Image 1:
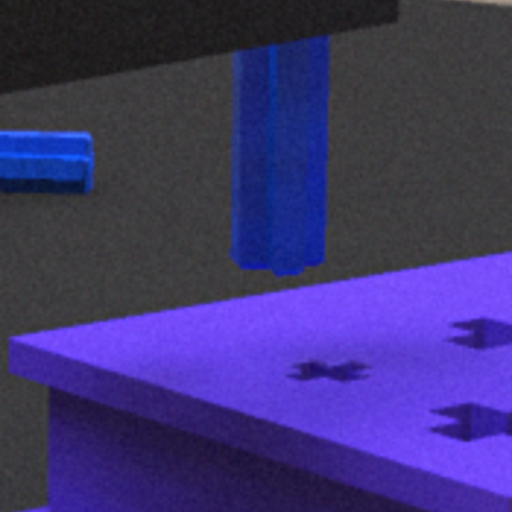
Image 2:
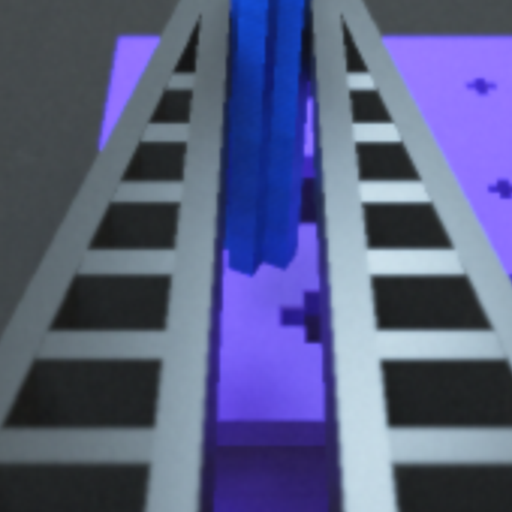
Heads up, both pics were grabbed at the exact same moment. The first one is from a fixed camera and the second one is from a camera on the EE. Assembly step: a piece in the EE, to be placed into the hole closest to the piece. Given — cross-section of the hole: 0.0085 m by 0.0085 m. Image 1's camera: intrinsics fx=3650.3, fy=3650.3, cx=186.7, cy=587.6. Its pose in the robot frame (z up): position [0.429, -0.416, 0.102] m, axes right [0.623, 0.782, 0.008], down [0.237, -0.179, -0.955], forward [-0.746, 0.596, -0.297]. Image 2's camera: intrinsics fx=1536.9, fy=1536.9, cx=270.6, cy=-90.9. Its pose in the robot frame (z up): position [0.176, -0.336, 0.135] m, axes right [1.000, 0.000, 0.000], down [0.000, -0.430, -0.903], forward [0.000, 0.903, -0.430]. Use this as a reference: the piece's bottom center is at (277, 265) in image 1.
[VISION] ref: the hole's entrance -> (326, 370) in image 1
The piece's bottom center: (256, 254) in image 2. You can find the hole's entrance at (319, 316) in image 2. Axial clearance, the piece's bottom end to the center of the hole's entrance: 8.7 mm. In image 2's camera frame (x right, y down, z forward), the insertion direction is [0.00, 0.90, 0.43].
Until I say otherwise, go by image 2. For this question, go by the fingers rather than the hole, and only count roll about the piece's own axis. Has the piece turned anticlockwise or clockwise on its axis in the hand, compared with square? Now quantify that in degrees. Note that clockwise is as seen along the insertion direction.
clockwise, 25°
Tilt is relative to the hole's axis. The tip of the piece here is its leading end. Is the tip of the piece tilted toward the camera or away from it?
away
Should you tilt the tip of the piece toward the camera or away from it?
toward
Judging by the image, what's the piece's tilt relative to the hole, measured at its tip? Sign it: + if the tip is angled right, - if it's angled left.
-3°
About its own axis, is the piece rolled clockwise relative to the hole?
yes
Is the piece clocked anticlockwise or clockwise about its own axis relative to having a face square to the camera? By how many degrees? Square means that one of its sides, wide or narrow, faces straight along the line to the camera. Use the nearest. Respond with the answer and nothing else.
clockwise, 24°
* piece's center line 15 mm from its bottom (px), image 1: (280, 106)
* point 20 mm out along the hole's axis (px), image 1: (330, 155)
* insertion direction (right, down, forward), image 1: [-0.01, 0.95, 0.30]
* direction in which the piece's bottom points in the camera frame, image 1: [-0.01, 0.93, 0.36]
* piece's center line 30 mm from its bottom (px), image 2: (269, 19)
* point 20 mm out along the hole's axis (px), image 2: (322, 166)
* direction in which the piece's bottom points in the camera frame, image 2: [-0.05, 0.88, 0.46]
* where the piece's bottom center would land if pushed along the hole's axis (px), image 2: (256, 317)
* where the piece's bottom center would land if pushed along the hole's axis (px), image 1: (275, 356)
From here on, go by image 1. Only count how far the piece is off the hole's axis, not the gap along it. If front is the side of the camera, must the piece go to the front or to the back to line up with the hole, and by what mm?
To the front, 5.2 mm.
